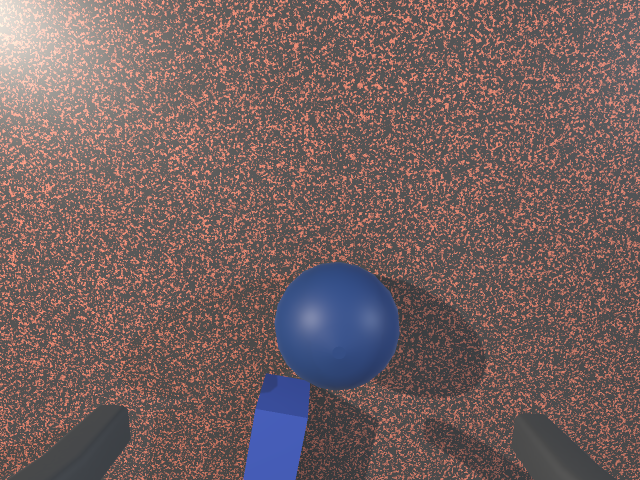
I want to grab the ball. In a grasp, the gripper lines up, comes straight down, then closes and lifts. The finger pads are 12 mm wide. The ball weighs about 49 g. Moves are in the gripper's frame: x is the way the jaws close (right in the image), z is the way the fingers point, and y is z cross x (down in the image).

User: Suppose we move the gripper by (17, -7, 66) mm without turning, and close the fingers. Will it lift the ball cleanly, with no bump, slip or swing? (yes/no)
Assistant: yes

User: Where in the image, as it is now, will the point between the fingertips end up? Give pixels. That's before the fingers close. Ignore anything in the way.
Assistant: (360, 314)

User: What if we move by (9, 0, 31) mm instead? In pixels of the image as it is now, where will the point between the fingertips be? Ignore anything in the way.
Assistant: (347, 370)

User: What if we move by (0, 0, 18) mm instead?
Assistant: (321, 390)

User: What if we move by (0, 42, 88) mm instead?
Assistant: (321, 387)

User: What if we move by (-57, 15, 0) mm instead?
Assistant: (115, 473)

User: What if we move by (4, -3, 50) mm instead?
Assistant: (330, 338)

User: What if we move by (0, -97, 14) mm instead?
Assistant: (326, 58)

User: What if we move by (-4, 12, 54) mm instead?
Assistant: (312, 368)
